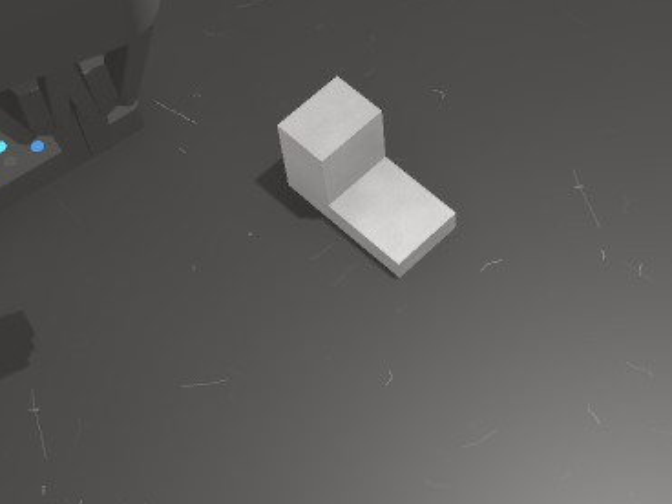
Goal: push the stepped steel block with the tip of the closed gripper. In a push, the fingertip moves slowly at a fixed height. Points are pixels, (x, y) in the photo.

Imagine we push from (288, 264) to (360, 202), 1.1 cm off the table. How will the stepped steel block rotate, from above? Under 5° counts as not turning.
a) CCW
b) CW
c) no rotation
a
